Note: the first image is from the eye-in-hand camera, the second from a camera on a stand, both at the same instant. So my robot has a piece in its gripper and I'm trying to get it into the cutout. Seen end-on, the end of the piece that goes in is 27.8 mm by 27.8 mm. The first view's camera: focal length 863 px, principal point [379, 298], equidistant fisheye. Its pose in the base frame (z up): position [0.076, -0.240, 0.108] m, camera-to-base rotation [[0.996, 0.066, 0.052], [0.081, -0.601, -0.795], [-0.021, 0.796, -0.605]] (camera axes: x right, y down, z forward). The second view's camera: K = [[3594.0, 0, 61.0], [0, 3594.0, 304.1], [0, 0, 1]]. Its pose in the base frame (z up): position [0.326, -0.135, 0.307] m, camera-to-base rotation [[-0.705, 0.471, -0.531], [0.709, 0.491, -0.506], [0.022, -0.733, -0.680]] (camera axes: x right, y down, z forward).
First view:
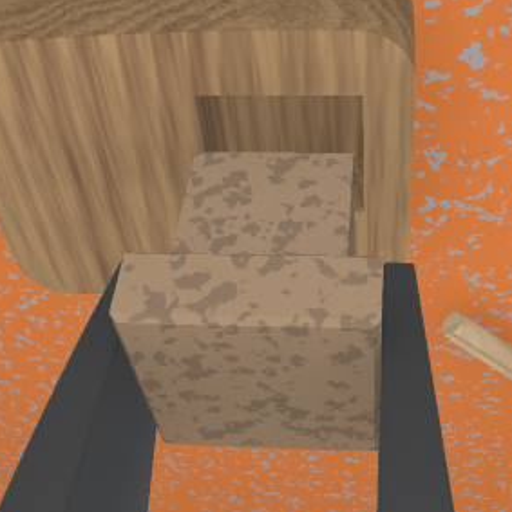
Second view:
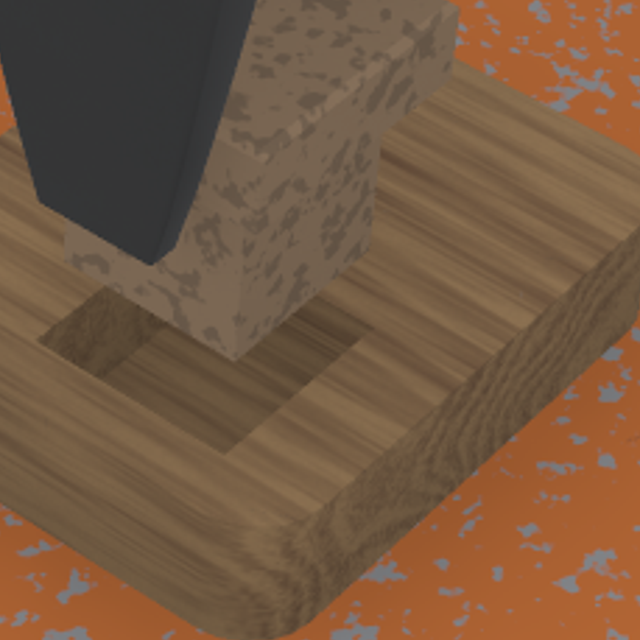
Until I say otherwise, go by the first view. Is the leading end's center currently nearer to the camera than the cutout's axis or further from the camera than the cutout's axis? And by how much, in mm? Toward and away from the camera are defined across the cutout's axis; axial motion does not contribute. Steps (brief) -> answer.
The first view: leading end at [280, 202], cutout at [283, 156]
The second view: leading end at [216, 262], cutout at [204, 334]
Let g be the gap along the axis, d the offset away from the first view's camera, and s the offset to the right in the first view
s ≈ 0.6 mm
In the first view it looks 8.6 mm out along the axis: 0.69 g + 0.72 d = 8.6
In the second view it looks 0.9 mm across the axis (right is positive): -0.69 d - 0.72 s = 0.9
Solving: g = 14.5 mm, d = -1.9 mm
Answer: 1.9 mm nearer

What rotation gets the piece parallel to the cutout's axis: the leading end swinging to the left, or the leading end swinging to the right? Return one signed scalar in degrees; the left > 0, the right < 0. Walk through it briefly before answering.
Leading end at [280, 202]
30 mm back along its center line: [263, 334]
If it were straight, that would be at [263, 335]
The difference has a component of 0.0 px to the left
At about 6.07 px/mm, that's 0.0 / 6.07 = 0.0 mm
Its back end leans asin(0.0 / 30) = 0° that way
Answer: 0
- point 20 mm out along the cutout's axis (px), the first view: [273, 231]
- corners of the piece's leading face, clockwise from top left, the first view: [203, 153], [346, 153], [350, 248], [222, 246]
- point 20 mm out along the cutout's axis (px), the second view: [212, 220]
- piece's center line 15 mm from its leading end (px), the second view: [223, 174]
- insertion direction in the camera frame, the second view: [-0.02, 0.73, 0.68]
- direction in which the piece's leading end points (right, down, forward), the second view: [-0.02, 0.73, 0.68]
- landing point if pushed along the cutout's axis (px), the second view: [210, 343]
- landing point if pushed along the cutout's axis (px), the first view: [287, 150]

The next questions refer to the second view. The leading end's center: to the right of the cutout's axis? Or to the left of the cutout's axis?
right

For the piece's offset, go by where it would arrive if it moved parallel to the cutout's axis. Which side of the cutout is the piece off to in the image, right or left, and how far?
Right, 0.9 mm

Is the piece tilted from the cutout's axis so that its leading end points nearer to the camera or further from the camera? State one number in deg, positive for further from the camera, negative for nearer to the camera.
0
